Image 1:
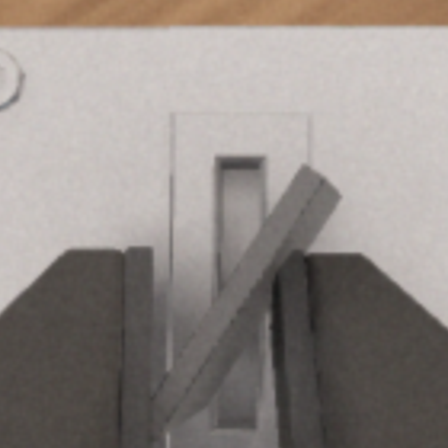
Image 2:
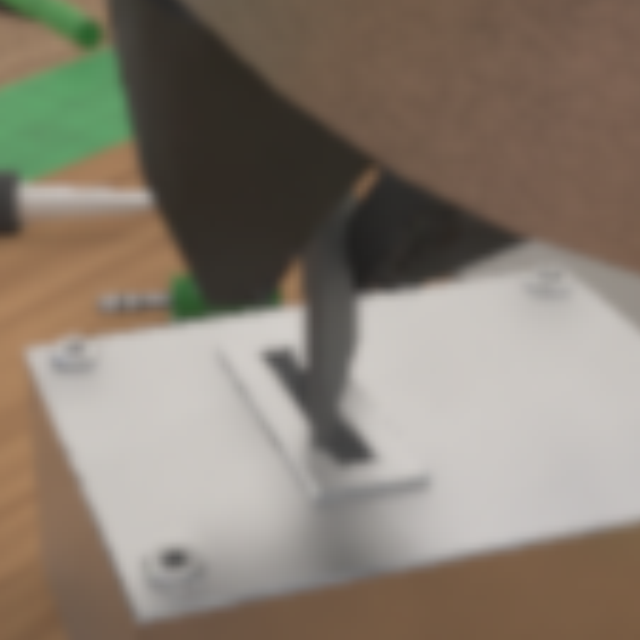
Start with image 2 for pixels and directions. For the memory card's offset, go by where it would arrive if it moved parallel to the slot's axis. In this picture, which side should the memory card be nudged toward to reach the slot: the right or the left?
It should be nudged toward the left.

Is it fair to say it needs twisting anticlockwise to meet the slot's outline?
Yes

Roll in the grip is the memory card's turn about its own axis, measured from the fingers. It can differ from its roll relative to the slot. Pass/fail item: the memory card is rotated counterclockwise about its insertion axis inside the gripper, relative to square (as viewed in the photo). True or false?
False

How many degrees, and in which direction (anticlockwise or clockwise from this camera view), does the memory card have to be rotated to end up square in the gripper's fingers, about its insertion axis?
32°, anticlockwise

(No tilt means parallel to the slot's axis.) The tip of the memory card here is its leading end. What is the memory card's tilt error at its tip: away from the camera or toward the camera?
The tip is off by 2° away from the camera.

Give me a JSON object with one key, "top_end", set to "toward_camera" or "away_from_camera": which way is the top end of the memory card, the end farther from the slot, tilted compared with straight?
{"top_end": "toward_camera"}

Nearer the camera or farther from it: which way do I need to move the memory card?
Nearer the camera.

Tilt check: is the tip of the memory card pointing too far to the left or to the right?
right

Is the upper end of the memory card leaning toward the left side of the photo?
Yes

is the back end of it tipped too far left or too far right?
left
